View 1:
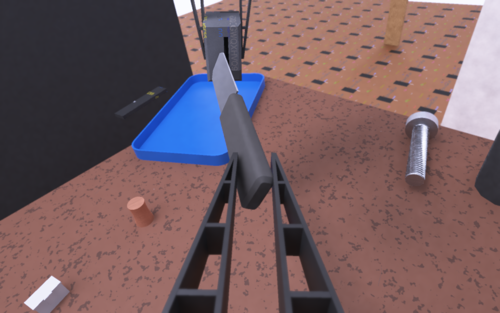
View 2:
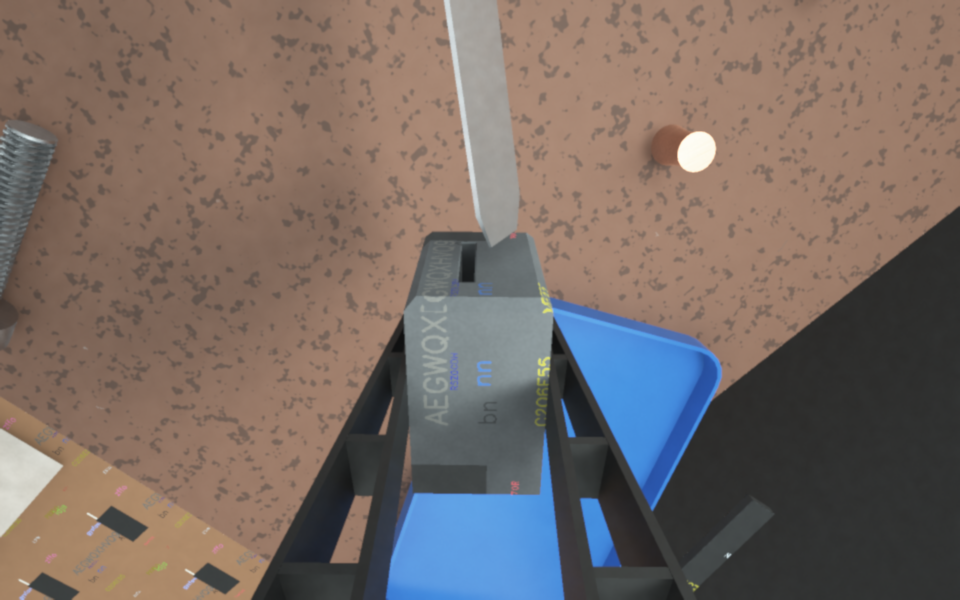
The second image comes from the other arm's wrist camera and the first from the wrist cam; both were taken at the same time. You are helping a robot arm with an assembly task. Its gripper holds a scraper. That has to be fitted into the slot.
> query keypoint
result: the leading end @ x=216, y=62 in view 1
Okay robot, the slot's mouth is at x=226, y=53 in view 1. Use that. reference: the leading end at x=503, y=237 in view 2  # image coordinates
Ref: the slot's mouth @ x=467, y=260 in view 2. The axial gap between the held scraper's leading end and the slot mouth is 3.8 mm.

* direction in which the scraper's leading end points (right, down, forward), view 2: [0.14, 0.93, 0.33]
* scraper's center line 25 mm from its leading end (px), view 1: x=220, y=75
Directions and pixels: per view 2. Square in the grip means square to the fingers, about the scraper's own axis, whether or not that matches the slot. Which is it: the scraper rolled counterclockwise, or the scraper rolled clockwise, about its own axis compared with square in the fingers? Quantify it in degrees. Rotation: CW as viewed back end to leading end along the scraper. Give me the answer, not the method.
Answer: clockwise, 25°
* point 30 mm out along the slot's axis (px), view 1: x=226, y=66
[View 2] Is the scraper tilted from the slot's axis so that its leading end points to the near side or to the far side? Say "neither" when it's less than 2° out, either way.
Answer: near side
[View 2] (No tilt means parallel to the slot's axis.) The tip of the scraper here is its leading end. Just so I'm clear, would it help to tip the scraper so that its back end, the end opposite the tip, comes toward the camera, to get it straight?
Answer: Yes
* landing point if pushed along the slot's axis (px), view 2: x=503, y=253
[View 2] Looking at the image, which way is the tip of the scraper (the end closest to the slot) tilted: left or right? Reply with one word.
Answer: right
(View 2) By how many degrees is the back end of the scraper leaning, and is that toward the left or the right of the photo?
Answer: 9°, toward the left.
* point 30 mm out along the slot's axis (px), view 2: x=468, y=126
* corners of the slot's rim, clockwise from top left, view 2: x=462, y=242, x=475, y=242, x=474, y=282, x=458, y=281
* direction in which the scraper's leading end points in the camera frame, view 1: [-0.21, -0.65, 0.73]
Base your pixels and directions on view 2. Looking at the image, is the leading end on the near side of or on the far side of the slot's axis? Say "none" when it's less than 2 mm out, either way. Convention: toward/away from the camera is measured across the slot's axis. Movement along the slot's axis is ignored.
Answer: far side
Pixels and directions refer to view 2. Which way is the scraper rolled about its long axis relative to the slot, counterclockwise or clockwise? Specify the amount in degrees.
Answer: clockwise, 25°
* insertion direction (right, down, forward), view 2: [-0.01, 0.91, 0.41]
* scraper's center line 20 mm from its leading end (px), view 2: x=492, y=152
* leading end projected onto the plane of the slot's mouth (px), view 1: x=216, y=60
